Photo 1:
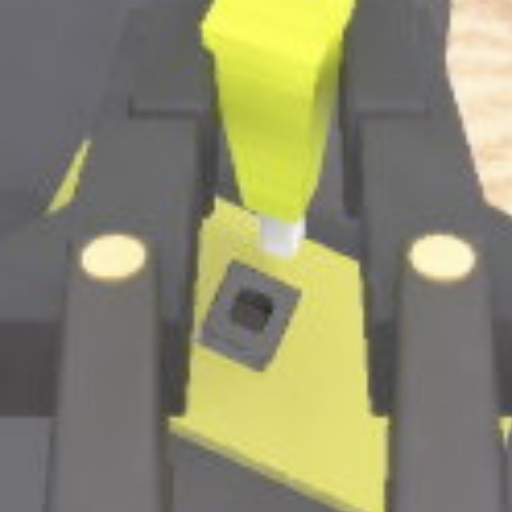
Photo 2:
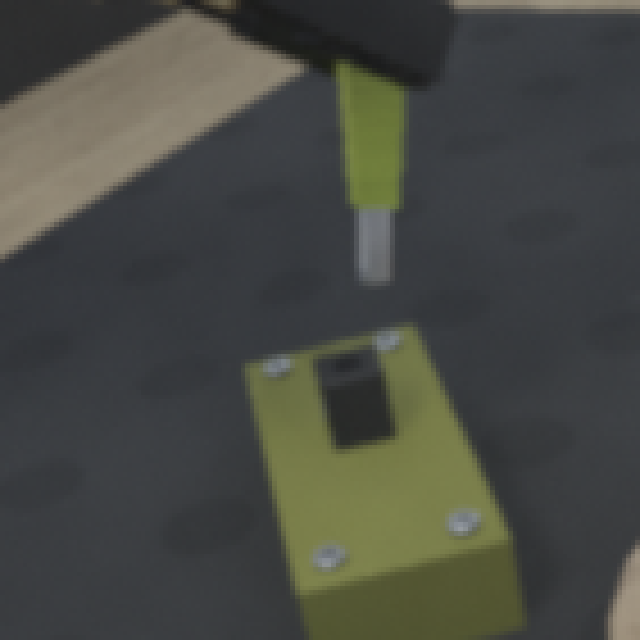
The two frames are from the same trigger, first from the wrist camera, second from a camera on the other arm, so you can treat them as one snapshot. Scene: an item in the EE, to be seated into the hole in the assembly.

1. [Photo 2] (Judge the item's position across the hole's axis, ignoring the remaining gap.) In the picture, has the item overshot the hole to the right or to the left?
It has overshot to the right.
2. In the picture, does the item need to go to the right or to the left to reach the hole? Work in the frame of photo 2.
It needs to go to the left.
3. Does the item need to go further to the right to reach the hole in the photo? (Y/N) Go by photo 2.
N
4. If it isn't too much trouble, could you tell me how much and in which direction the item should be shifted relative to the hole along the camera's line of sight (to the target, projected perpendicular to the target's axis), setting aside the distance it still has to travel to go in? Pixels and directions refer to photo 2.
0.8 mm toward the camera
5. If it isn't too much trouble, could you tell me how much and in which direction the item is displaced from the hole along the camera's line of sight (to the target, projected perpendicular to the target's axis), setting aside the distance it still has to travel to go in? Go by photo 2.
0.8 mm away from the camera
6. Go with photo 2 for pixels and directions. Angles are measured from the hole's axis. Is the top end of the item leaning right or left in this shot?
Right.
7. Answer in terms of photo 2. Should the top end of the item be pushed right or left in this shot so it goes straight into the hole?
Left.
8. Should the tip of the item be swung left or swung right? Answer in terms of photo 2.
It should be swung right.
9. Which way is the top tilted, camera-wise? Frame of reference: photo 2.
Away from the camera.
